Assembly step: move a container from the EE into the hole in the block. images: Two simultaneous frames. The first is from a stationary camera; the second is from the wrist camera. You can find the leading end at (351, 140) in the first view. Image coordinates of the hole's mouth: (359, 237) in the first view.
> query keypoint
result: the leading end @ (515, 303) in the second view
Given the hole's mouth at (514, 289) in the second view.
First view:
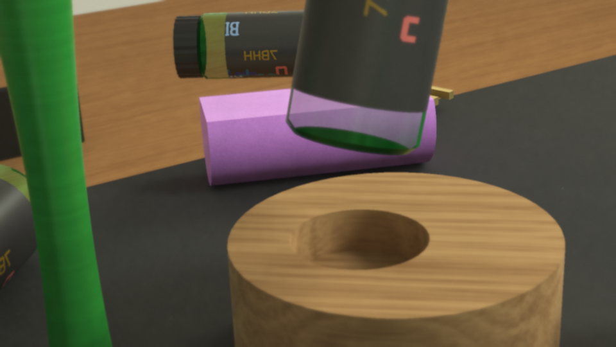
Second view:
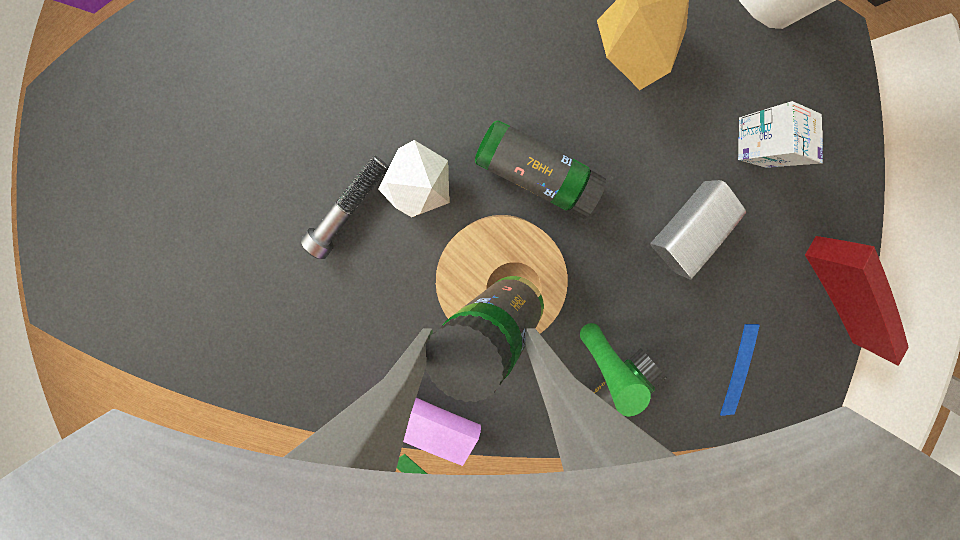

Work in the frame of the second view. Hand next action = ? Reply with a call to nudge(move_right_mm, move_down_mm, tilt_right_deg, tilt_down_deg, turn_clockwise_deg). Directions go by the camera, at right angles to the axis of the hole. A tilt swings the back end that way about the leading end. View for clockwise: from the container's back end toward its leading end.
nudge(0.0, -2.3, 16, -1, 0)
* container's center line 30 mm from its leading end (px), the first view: (373, 20)
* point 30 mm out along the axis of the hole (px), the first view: (356, 127)
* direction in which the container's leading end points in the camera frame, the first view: [-0.17, 0.96, 0.20]
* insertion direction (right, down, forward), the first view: [0.04, 0.93, 0.37]
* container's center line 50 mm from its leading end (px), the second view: (489, 333)
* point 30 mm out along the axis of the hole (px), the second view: (515, 301)
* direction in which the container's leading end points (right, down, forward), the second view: [0.32, -0.19, 0.93]
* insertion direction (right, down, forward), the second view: [0.06, -0.18, 0.98]
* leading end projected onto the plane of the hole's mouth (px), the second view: (514, 293)
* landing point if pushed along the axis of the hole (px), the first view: (353, 234)
